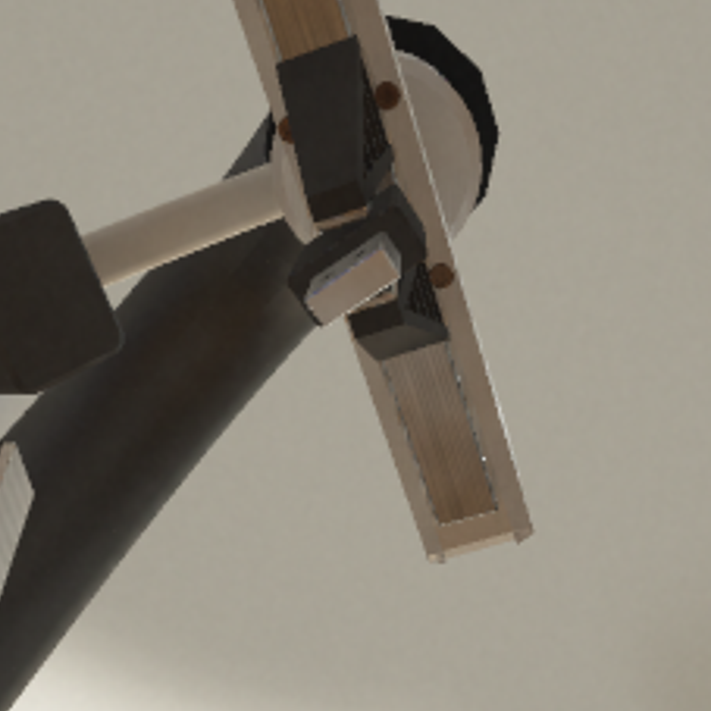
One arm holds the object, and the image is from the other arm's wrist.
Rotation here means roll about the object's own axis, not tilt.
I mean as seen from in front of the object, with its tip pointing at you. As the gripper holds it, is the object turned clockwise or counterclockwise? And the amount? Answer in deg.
16° counterclockwise
